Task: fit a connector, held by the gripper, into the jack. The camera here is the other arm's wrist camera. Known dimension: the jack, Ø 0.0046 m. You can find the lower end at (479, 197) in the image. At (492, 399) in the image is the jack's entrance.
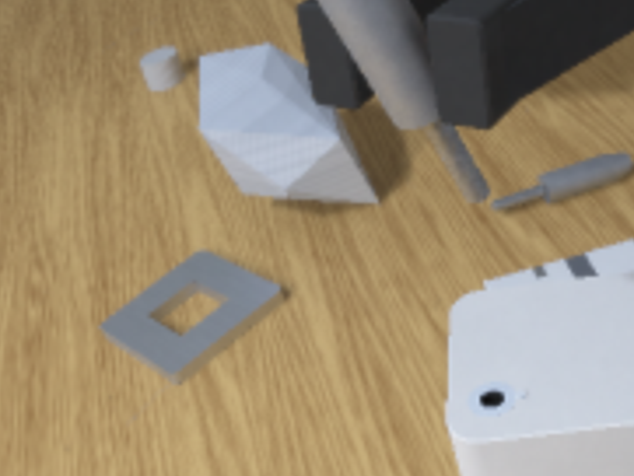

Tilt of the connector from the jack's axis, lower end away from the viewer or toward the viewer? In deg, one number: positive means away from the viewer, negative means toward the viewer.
2.5

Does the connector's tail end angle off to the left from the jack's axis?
yes

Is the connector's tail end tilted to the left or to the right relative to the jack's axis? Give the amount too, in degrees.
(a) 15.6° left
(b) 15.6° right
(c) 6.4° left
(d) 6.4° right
a
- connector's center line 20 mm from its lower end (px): (420, 94)
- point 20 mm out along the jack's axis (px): (473, 314)
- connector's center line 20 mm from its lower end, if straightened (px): (456, 79)
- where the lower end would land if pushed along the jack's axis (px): (520, 405)
